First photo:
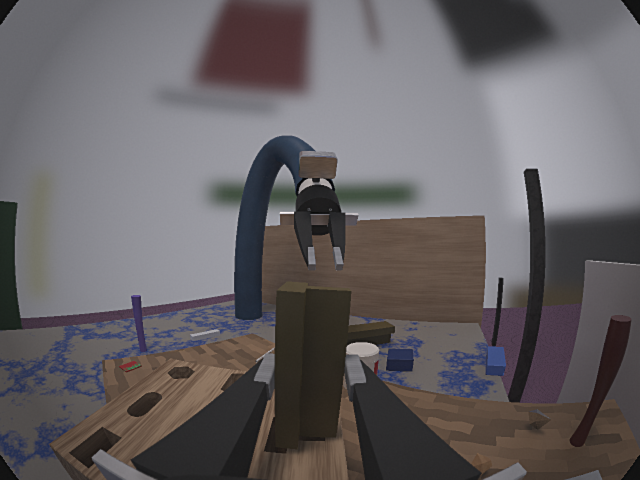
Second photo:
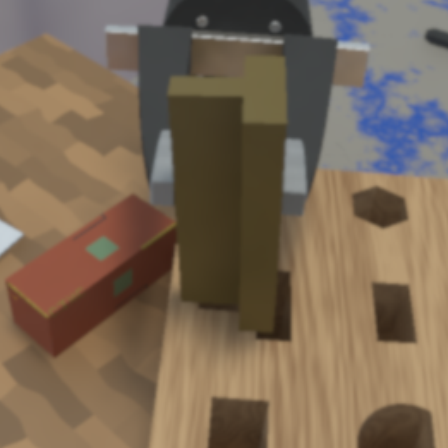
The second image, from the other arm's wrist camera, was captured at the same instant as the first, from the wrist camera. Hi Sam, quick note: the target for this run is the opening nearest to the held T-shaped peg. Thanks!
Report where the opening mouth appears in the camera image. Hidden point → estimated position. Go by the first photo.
(296, 435)
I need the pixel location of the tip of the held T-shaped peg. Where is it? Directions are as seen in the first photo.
(307, 431)
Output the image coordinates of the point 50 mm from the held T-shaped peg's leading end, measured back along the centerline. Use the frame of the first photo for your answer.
(311, 373)
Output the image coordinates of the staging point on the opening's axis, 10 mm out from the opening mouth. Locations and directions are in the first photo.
(296, 425)
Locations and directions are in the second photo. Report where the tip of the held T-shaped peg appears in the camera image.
(227, 293)
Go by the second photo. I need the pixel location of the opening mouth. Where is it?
(245, 301)
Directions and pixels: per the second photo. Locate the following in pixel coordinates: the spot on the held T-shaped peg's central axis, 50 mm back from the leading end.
(228, 207)
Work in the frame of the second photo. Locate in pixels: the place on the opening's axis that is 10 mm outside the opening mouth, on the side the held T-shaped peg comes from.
(247, 286)
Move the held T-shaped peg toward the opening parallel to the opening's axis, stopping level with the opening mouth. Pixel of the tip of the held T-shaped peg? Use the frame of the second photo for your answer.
(227, 300)
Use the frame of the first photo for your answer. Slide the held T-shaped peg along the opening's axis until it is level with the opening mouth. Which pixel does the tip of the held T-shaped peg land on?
(307, 435)
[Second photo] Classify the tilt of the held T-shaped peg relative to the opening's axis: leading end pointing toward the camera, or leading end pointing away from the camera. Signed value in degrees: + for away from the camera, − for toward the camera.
1.2
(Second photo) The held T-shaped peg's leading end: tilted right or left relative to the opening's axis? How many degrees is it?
Right, 3.4 deg
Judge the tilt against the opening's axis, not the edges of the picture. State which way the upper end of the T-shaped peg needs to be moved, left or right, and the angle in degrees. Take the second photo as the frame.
Right, 3.4 degrees
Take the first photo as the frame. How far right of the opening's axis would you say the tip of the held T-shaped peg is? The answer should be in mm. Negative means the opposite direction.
7.7
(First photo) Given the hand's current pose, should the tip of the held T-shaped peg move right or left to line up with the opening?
Left
